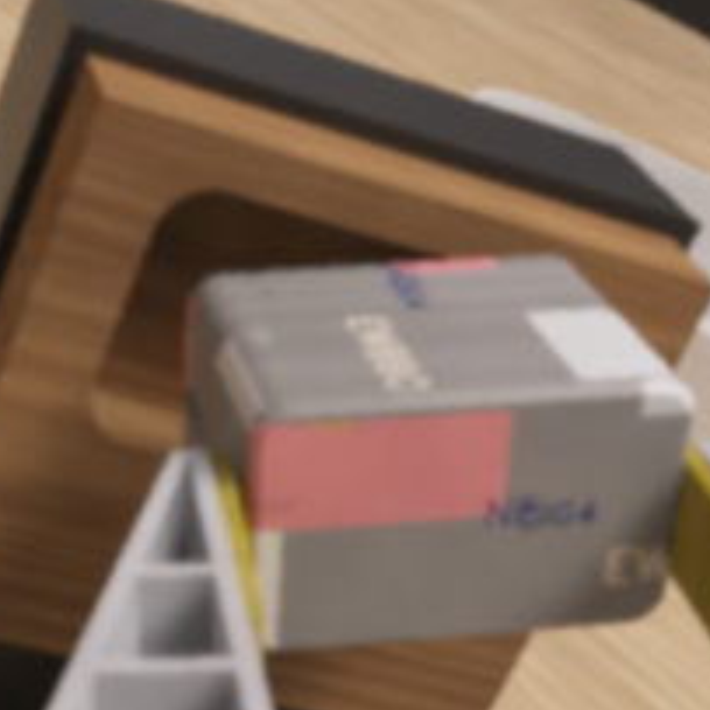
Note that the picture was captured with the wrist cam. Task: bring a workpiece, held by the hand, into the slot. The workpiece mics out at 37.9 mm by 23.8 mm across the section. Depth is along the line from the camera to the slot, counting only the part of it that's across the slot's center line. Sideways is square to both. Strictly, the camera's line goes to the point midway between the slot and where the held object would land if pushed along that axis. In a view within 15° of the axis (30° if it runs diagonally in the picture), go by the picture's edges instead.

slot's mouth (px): (317, 361)
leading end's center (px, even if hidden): (375, 376)
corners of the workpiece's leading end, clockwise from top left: (194, 280), (568, 259), (543, 465), (188, 490)
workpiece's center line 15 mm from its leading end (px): (419, 445)
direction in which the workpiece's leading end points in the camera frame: [-0.12, -0.48, 0.87]
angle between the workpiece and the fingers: 8°
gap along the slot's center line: 7.3 mm
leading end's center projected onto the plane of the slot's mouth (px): (357, 344)
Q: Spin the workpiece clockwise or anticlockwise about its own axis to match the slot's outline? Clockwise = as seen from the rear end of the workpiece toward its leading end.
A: clockwise
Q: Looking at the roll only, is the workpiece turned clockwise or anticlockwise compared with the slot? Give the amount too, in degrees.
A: 20° anticlockwise
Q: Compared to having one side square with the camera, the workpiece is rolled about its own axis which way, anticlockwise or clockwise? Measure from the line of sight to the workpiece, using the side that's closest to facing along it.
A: clockwise
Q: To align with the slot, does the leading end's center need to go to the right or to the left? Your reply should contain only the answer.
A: left
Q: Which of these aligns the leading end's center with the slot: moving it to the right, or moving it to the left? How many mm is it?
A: 4.2 mm left
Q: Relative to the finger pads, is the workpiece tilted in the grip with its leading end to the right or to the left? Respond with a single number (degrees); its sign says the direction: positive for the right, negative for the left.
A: -7
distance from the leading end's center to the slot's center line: 4.2 mm
